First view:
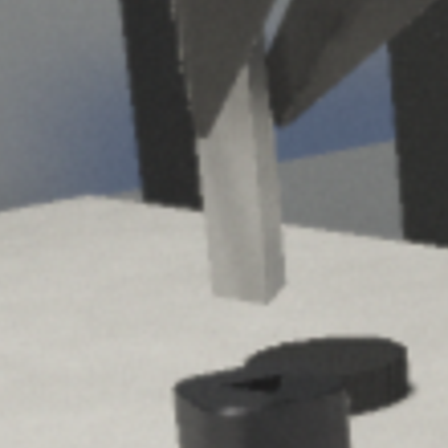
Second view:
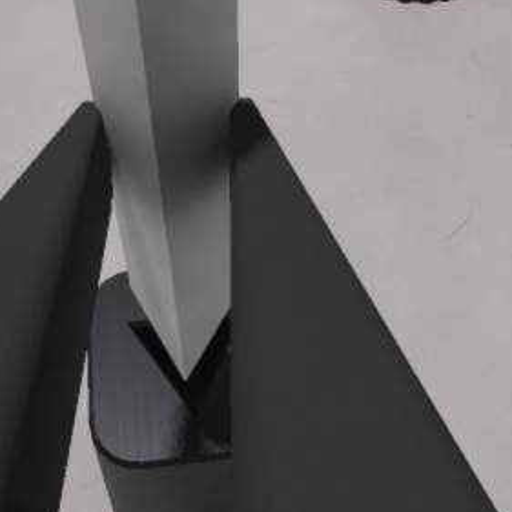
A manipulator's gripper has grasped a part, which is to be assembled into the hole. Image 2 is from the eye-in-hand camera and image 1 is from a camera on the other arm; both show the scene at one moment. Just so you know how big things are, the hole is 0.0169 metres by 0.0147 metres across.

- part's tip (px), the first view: (255, 295)
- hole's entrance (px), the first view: (256, 381)
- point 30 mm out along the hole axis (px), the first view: (242, 241)
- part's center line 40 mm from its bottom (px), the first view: (238, 100)
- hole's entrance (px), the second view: (189, 348)
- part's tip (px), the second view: (186, 317)
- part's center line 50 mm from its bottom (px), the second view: (163, 121)
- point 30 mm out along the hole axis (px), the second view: (179, 251)
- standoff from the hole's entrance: 19.5 mm
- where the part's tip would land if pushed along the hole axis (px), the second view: (192, 375)
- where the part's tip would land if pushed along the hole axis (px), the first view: (264, 386)

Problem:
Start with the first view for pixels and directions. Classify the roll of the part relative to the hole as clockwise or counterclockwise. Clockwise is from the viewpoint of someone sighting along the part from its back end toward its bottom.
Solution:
clockwise

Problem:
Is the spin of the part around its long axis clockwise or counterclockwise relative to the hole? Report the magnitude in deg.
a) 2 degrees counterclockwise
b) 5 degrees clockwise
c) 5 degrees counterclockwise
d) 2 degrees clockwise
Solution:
b

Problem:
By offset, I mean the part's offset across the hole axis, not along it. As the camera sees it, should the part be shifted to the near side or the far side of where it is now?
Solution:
the far side

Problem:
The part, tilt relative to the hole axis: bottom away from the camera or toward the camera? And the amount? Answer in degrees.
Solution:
away, 3 degrees

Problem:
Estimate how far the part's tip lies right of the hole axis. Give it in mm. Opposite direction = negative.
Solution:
1.6

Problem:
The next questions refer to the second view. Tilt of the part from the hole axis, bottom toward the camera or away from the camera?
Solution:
away
